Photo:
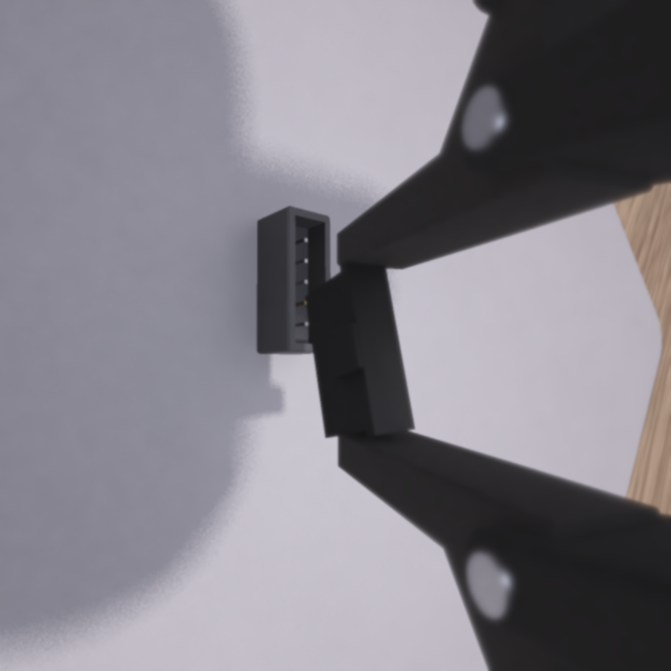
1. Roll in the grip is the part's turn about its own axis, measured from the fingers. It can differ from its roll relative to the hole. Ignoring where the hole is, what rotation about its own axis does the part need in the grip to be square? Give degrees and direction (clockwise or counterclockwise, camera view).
2° clockwise
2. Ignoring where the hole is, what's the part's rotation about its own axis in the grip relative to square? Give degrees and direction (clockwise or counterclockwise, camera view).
2° counterclockwise
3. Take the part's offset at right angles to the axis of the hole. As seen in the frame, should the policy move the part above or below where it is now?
Above
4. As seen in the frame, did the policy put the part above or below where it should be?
Below
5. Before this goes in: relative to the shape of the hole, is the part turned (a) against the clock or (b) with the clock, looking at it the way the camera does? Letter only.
a
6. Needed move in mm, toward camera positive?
-7.1 mm
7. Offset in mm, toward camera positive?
7.1 mm
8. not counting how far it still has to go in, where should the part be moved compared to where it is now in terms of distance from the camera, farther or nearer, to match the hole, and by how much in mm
farther, 7.1 mm
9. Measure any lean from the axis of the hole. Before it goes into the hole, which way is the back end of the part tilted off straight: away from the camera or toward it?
The back end is tilted 7° toward the camera.
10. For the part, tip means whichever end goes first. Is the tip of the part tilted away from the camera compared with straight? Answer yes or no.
yes
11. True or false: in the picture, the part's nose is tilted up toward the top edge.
False
